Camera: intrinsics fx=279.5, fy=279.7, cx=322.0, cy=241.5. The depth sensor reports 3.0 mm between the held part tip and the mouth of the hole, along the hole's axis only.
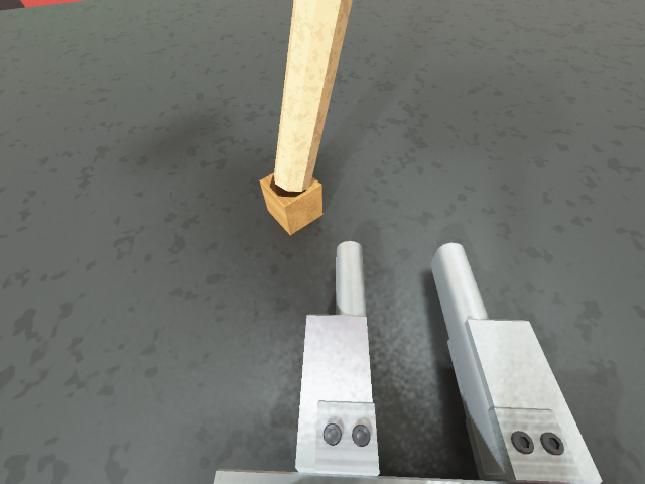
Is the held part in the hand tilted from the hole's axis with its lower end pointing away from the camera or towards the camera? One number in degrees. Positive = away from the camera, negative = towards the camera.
-8
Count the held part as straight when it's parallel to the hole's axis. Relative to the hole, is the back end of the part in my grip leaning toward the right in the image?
Yes
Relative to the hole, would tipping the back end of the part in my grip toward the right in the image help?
No
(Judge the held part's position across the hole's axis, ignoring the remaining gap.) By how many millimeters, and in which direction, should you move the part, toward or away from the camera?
2.2 mm away from the camera
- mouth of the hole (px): (290, 182)
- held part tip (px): (292, 180)
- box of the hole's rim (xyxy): [270, 168, 310, 197]
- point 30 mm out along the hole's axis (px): (282, 131)
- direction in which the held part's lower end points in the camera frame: [-0.22, 0.68, 0.70]
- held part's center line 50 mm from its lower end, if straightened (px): (276, 79)
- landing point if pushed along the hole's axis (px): (292, 184)
